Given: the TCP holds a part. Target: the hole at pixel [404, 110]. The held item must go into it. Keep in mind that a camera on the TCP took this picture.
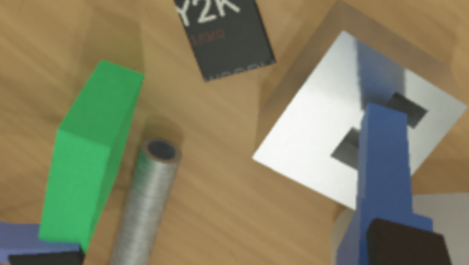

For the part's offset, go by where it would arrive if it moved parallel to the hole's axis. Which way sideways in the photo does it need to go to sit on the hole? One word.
right

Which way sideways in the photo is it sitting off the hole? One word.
left

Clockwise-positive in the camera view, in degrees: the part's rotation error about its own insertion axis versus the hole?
-15°

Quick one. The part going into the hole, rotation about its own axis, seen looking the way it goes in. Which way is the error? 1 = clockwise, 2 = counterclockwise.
2

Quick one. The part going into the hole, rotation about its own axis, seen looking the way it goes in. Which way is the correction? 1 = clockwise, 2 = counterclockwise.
1

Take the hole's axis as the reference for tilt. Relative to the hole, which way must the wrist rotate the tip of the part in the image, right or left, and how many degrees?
Left, 6 degrees

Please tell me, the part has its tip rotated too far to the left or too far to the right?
Too far to the right.

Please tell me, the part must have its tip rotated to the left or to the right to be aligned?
To the left.
